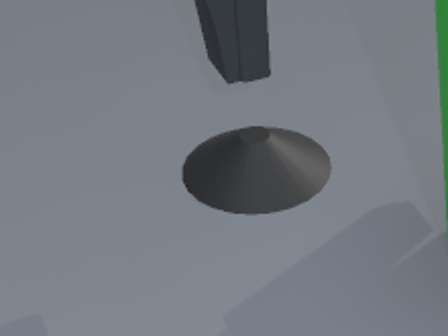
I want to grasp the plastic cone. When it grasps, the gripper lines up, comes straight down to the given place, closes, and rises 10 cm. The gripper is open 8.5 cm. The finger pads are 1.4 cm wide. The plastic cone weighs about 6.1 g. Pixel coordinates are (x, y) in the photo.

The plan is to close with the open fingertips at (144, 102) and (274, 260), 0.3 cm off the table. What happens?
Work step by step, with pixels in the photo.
Way in: clear.
The fingers overlap it by 0.5 cm from their tips.
They meet a corner or a slope.
That's too steep for friction to hold.
Answer: It slips out of the fingers as they lift.
